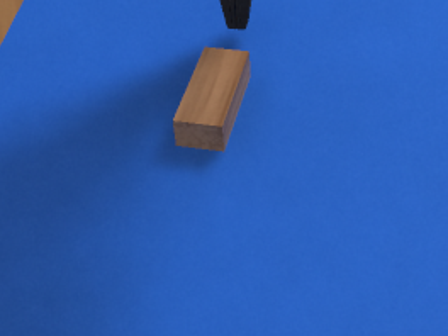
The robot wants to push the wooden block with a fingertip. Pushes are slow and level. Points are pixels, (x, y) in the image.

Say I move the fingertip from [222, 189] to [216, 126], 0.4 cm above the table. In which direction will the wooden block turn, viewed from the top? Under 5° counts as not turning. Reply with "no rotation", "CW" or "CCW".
no rotation
